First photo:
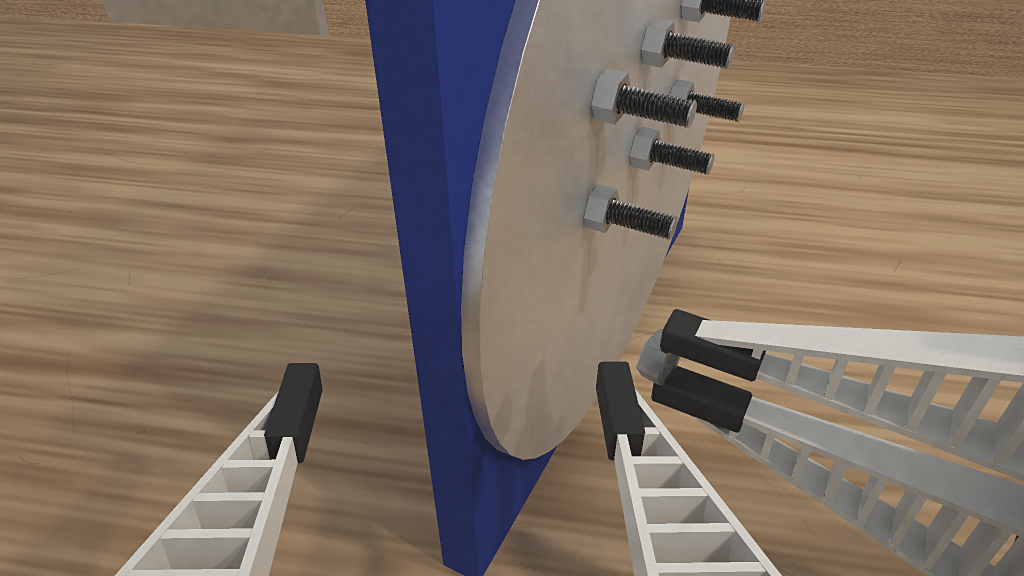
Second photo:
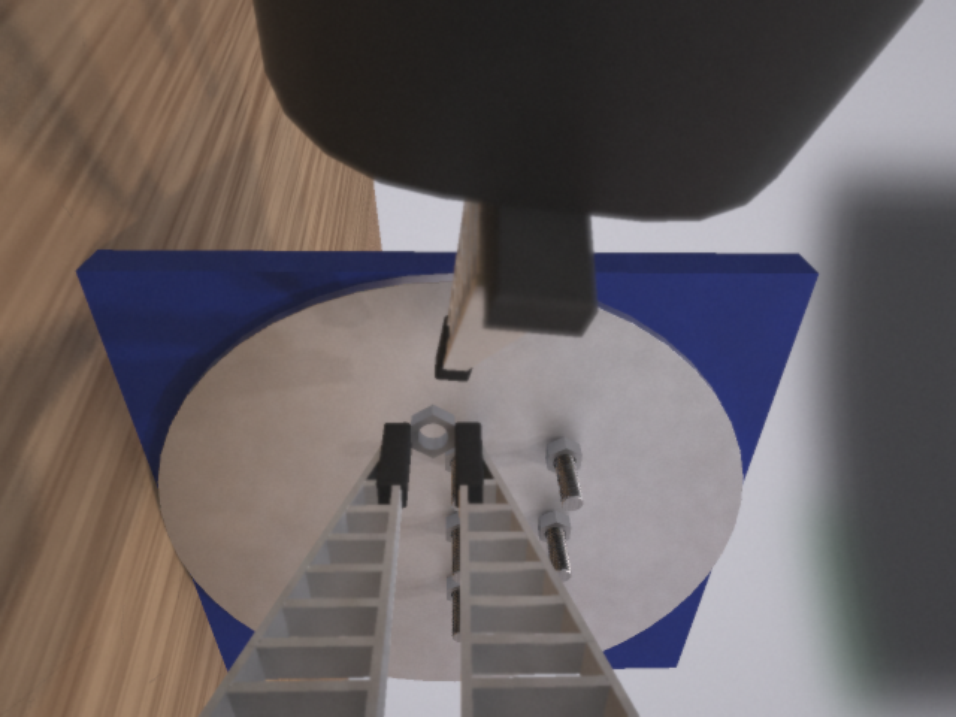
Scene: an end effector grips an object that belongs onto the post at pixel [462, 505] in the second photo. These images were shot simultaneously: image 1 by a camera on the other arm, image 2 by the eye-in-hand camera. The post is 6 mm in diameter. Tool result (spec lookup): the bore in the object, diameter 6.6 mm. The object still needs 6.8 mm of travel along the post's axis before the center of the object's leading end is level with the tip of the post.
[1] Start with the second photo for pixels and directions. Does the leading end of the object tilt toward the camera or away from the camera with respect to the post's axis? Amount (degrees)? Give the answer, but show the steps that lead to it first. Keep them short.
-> Leading end at (433, 425)
10 mm back along its center line: (432, 448)
If it were straight, that would be at (432, 456)
The difference has a component of 7.0 px toward the camera
At about 3.43 px/mm, that's 7.0 / 3.43 = 2.0 mm
Its tail end leans asin(2.0 / 10) = 12° that way, so its leading end points away from the camera
=> Away, 12°
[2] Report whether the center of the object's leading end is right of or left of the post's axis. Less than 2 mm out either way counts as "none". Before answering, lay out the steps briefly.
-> Leading end at (433, 425), post at (462, 505)
Gap along the axis ≈ 6.8 mm
Pushed straight on, it lands at (434, 406)
Its miss has a component of 29.1 px left
Scale that way ≈ 3.99 px/mm
Offset = 29.1 / 3.99 = 7.3 mm
=> Left
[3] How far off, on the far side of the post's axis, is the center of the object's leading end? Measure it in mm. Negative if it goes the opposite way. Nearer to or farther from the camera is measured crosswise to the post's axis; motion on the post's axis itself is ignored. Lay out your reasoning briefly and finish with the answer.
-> The second photo: leading end at (433, 425), post at (462, 505)
The first photo: leading end at (649, 351), post at (673, 228)
Let g be the gap along the axis, d the offset away from the second photo's camera, and s the offset to the right in the second photo
s ≈ -7.3 mm
In the second photo it looks -17.8 mm out along the axis: 0.74 g + 0.67 d + 0.02 s = -17.8
In the first photo it looks 2.6 mm out along the axis: 0.98 g + 0.14 d - 0.1 s = 2.6
Solving: g = 6.7 mm, d = -33.8 mm
=> -33.8
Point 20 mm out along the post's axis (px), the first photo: (759, 252)
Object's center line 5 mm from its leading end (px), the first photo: (670, 362)
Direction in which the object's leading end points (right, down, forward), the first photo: [-0.78, -0.40, 0.49]
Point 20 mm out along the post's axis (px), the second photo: (462, 568)
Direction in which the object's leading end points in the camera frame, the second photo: [-0.04, -0.40, 0.92]
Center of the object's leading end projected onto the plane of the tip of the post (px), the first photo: (618, 341)
